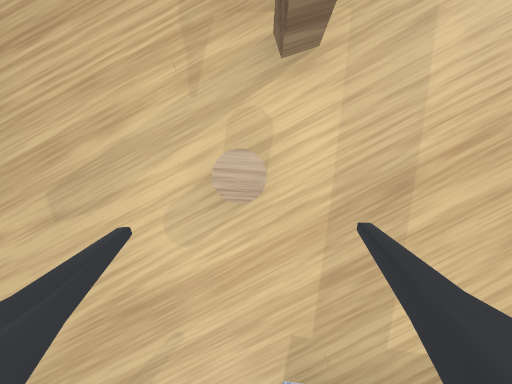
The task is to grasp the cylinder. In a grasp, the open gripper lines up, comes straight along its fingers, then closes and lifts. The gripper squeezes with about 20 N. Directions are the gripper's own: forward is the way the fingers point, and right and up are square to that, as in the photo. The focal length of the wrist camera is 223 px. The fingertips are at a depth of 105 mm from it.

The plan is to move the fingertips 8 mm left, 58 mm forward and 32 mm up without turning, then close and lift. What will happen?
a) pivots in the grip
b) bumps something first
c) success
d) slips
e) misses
e
